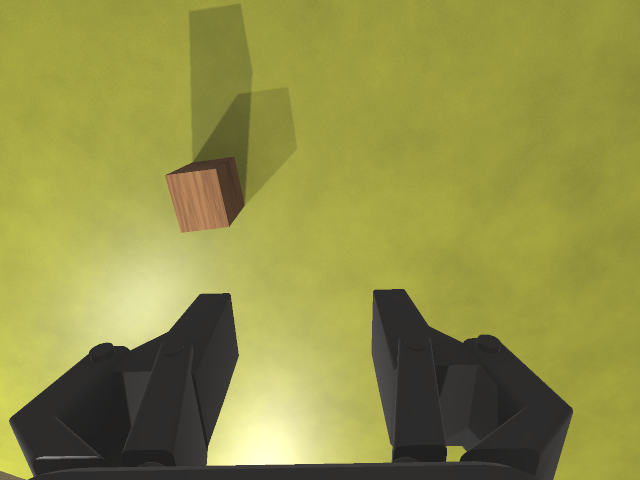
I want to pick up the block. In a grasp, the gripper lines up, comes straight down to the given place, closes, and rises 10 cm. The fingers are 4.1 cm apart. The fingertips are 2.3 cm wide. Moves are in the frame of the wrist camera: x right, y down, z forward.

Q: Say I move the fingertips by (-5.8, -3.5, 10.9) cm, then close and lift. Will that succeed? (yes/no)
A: yes

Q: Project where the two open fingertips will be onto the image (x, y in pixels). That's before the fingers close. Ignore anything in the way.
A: (181, 225) and (249, 223)

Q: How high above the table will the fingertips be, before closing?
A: 2.3 cm

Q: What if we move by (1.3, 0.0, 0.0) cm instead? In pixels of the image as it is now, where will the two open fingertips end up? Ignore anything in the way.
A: (278, 326) and (415, 323)

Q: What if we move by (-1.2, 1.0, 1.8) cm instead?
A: (213, 343) and (330, 340)

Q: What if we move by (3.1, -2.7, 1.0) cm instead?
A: (336, 235) and (462, 231)

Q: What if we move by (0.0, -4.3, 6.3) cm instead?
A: (266, 203) and (352, 201)

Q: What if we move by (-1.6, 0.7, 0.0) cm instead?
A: (180, 349) and (317, 346)

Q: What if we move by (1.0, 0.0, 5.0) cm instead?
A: (284, 299) and (378, 296)

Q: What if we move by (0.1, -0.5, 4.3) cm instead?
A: (260, 290) and (358, 287)

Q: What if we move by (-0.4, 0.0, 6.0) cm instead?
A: (256, 295) and (344, 293)
